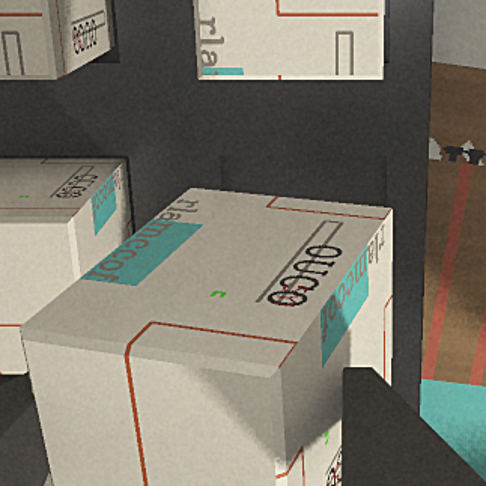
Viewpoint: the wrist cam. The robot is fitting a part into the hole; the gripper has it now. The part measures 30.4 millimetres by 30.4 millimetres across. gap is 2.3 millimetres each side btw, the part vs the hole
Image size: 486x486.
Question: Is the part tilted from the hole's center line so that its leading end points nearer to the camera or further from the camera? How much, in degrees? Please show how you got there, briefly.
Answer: Leading end at (295, 290)
30 mm back along its center line: (213, 395)
If it were straight, that would be at (283, 377)
The difference has a component of 32.3 px further from the camera
At about 7.24 px/mm, that's 32.3 / 7.24 = 4.5 mm
Its tail end leans asin(4.5 / 30) = 9° that way, so its leading end points nearer to the camera
So: 9° nearer
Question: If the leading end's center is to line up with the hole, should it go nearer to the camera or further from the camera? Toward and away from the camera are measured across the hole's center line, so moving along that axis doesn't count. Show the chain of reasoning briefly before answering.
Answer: Leading end at (295, 290), hole at (304, 236)
Gap along the axis ≈ 63.8 mm
Pushed straight in, it lands at (310, 183)
Its miss has a component of 53.7 px nearer to the camera
Scale that way ≈ 4.57 px/mm
Offset = 53.7 / 4.57 = 11.8 mm
So: Further
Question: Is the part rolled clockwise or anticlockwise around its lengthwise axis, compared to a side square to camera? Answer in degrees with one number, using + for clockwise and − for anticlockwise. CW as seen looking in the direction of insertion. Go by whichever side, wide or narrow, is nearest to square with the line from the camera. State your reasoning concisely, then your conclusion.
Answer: Across its leading end, its midline runs from (208, 279) to (387, 302)
Square to the camera, that would run from (220, 231) to (370, 349)
So it's rolled about 36° anticlockwise
So: -36
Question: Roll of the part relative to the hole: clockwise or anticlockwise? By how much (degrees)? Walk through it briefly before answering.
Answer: Across its leading end, its midline runs from (208, 279) to (387, 302)
Matched to the hole, that would run from (208, 279) to (387, 302)
So it's rolled about 0°
So: 0°
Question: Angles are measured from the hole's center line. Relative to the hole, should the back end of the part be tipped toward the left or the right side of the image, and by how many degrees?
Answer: Toward the right side, 16 degrees
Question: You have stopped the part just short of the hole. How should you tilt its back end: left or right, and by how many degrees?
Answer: Right, 16°
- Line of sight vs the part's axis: 34°
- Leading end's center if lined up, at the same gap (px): (287, 361)
